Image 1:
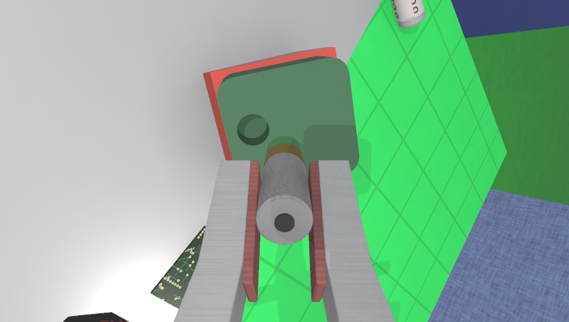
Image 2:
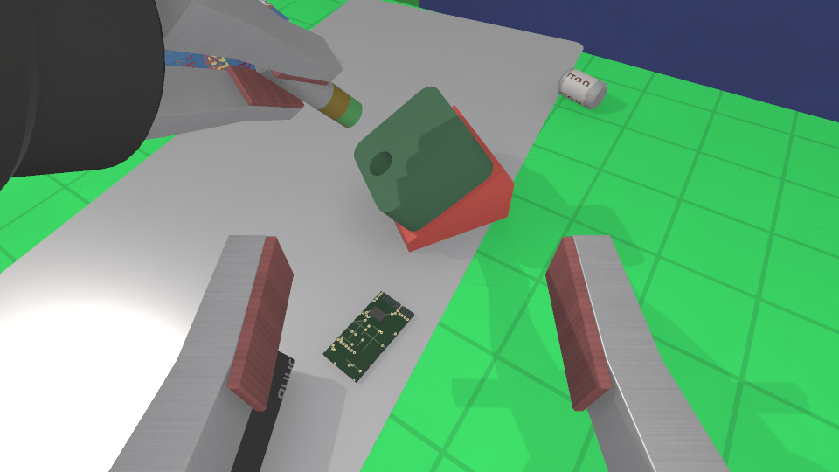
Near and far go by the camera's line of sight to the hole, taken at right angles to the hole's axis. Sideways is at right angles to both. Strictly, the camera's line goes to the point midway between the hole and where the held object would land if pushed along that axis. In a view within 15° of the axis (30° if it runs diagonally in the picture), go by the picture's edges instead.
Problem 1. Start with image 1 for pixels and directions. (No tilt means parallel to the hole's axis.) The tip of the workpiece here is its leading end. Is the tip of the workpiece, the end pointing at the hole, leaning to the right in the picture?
Yes

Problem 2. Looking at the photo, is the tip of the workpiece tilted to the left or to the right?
To the right.

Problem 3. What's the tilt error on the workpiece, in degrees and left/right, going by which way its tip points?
7° right

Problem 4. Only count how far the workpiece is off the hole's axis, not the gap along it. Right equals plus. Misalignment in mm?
10 mm

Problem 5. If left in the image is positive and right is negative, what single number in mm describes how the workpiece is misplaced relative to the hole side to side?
-10 mm

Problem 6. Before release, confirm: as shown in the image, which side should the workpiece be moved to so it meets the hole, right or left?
Left

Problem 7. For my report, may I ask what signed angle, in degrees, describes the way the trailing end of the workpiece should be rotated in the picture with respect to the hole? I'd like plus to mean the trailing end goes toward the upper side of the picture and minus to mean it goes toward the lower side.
+2°

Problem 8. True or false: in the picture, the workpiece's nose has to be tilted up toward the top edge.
False
